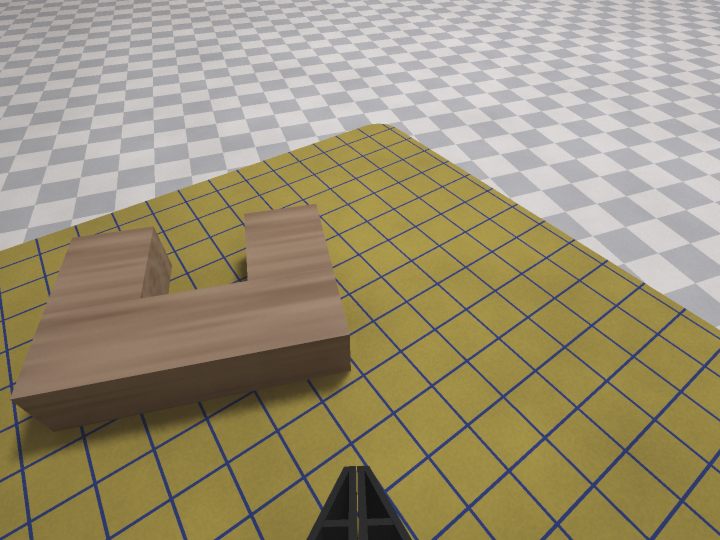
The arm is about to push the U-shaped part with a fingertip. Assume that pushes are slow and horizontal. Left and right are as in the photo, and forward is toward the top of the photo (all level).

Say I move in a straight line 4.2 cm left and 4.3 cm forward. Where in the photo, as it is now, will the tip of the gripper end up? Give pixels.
[213, 329]

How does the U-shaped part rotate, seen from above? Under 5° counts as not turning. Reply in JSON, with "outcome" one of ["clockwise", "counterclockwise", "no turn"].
{"outcome": "no turn"}

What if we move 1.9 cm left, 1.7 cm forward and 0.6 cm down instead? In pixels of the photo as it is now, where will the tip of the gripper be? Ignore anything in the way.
[282, 428]
